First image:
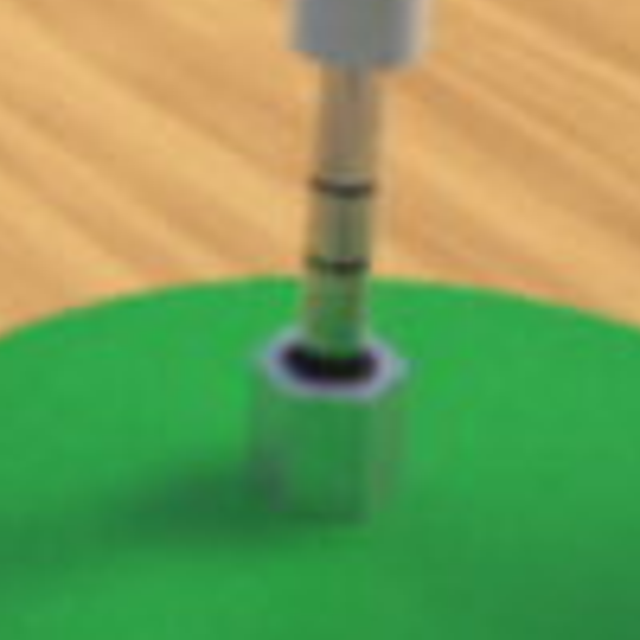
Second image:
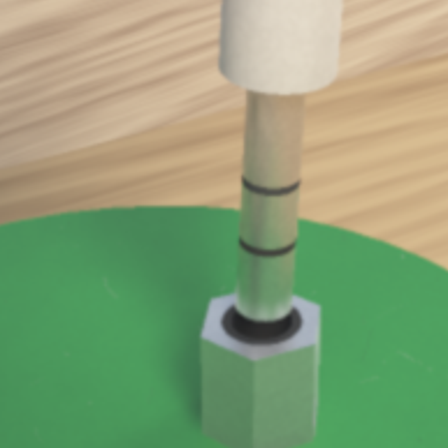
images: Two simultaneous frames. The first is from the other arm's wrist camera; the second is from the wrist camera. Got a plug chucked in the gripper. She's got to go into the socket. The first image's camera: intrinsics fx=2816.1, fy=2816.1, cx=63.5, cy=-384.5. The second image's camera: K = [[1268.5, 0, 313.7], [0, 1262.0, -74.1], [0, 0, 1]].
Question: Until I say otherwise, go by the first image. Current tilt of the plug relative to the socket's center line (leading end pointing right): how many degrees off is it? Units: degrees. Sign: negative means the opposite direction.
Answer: -1.1
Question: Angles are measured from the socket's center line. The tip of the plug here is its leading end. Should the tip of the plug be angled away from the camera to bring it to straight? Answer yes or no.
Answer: yes
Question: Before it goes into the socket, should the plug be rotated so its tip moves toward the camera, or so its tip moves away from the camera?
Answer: It should be rotated so its tip moves away from the camera.
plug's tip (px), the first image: (330, 347)
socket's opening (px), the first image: (329, 362)
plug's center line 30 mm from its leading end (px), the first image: (354, 43)
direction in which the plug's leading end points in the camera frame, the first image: [-0.05, 0.97, 0.22]
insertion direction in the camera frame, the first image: [-0.03, 0.96, 0.27]
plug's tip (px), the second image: (263, 310)
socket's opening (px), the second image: (261, 321)
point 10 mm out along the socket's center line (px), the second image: (262, 243)
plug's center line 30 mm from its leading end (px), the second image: (277, 68)
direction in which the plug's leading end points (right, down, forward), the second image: [-0.06, 0.95, 0.31]
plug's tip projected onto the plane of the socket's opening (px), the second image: (263, 321)
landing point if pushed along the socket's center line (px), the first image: (329, 361)
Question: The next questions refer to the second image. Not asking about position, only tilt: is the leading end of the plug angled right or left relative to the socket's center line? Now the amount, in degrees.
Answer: left, 2.5°
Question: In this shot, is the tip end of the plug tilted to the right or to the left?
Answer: It's tilted to the left.
